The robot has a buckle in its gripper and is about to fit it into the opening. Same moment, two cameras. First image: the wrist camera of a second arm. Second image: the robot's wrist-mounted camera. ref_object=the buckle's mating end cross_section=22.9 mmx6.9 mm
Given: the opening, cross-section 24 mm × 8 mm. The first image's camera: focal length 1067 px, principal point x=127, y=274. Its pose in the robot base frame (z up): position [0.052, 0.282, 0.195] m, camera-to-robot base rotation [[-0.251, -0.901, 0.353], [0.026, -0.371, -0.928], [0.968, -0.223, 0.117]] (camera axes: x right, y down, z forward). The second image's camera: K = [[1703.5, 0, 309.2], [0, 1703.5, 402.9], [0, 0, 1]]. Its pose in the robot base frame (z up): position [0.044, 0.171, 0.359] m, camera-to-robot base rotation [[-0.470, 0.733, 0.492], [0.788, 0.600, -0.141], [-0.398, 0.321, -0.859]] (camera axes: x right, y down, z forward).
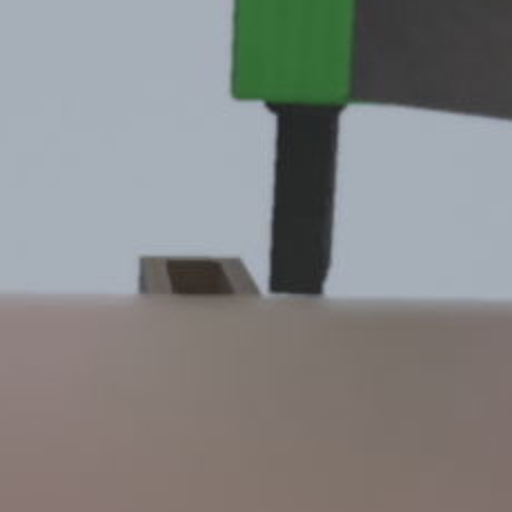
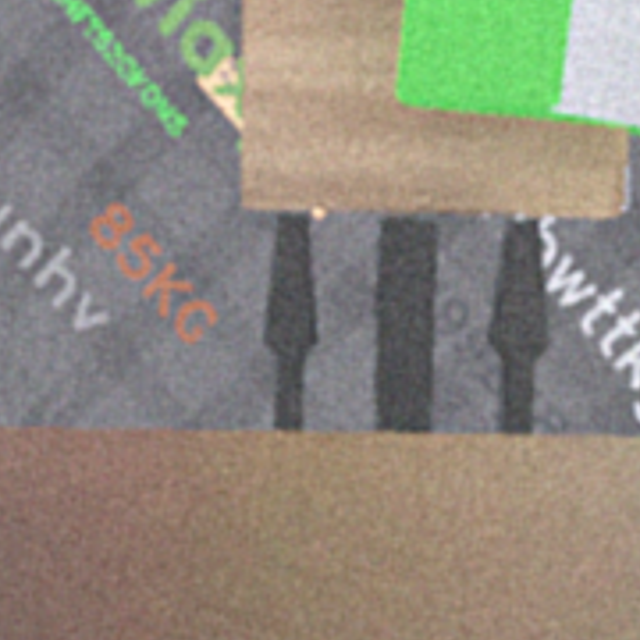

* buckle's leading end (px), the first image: x=301, y=279
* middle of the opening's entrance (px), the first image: x=198, y=278
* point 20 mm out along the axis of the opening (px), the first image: x=203, y=128
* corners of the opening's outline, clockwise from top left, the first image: x=164, y=260, x=219, y=261, x=238, y=299, x=173, y=298
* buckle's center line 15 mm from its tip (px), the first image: x=307, y=167
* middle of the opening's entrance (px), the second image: x=437, y=211
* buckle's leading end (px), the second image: x=407, y=216
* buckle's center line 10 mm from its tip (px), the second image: x=403, y=341
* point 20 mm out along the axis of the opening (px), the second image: x=430, y=436
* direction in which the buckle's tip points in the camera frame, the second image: [0.02, -0.99, -0.13]
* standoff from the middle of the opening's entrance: 0.1 mm
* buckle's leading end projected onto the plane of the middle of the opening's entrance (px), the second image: x=407, y=214
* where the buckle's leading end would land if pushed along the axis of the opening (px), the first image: x=301, y=280
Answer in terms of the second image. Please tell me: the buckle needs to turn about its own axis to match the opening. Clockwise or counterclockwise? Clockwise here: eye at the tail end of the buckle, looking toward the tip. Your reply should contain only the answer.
counterclockwise
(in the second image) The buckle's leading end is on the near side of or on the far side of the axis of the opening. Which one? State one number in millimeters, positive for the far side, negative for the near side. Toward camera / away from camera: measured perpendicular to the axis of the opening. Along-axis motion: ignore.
-13.6
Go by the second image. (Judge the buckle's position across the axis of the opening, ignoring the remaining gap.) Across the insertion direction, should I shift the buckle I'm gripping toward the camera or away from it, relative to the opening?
I should shift it away from the camera.
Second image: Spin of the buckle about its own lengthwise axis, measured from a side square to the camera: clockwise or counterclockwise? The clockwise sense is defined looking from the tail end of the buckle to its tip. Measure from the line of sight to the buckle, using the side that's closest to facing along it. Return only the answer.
clockwise
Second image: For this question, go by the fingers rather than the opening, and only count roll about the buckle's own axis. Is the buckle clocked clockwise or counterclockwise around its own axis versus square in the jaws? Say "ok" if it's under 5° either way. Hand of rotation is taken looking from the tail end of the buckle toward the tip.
ok
